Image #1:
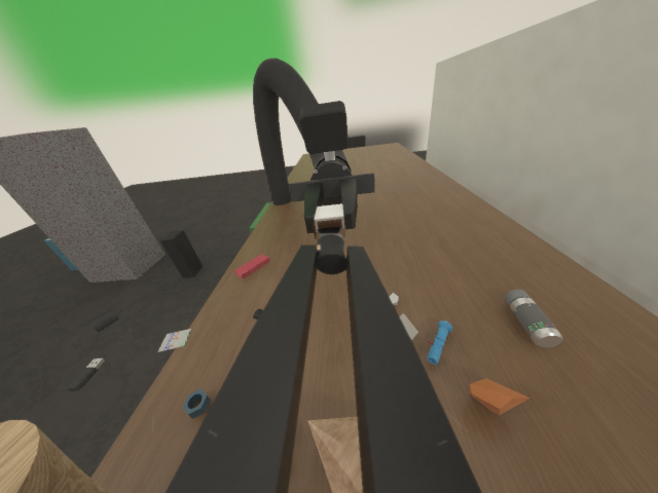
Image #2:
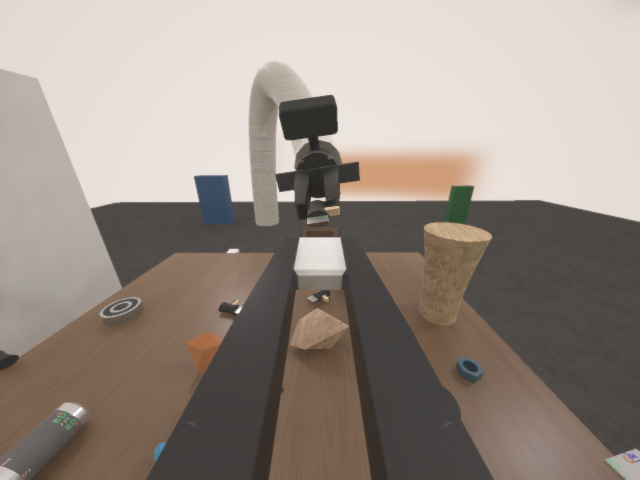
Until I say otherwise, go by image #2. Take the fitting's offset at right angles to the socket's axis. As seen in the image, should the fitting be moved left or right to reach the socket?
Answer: Right
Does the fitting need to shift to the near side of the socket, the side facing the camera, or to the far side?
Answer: far
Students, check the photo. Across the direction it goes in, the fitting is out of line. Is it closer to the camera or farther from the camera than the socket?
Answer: Closer
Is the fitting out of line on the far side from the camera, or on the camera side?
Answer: On the camera side, 1.6 mm.
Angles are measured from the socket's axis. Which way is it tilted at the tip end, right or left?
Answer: right
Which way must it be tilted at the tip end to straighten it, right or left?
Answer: left
